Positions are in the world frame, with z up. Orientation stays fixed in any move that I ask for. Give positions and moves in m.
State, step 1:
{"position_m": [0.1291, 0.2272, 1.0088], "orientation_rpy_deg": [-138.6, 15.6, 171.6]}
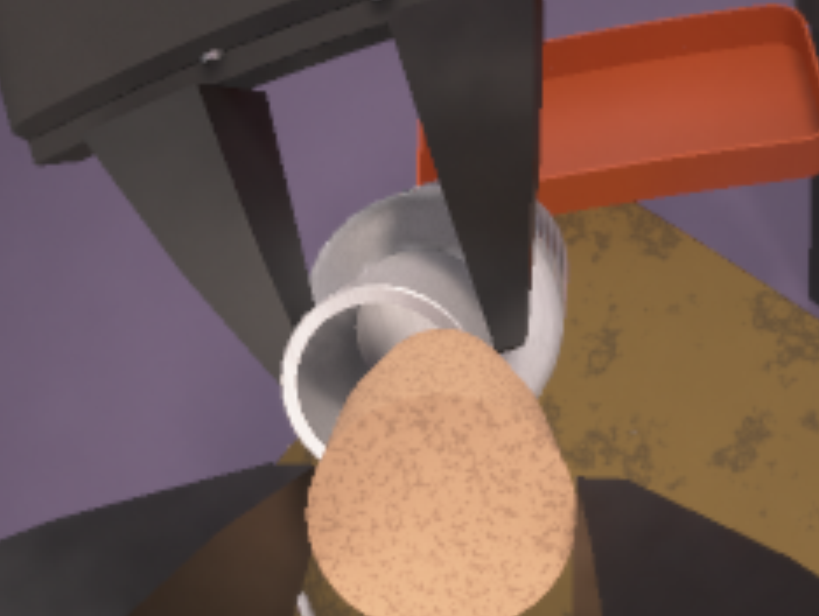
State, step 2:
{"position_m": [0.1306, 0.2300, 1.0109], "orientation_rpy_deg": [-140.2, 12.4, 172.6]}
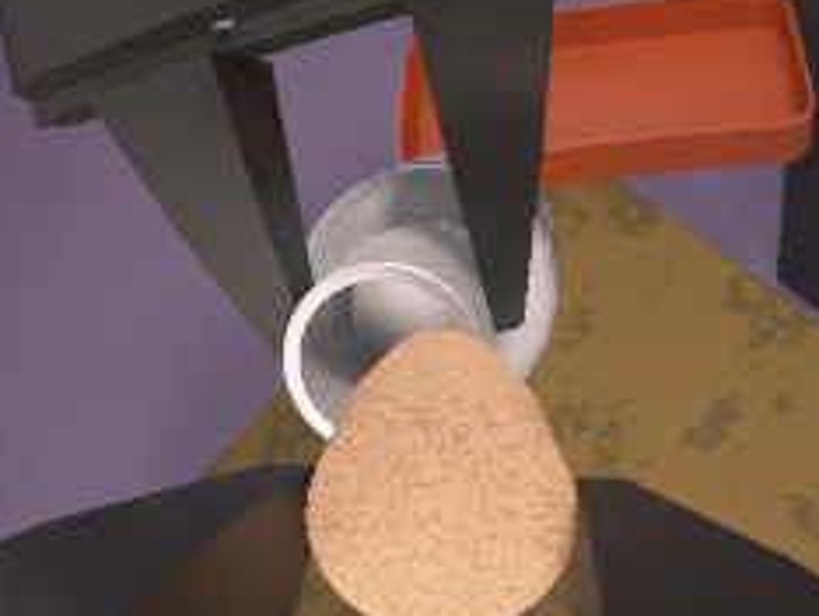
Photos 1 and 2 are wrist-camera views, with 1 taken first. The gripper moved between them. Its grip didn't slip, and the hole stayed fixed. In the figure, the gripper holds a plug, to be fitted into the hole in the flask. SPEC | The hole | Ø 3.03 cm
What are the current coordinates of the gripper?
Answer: [0.1306, 0.2300, 1.0109]
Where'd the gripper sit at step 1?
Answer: [0.1291, 0.2272, 1.0088]
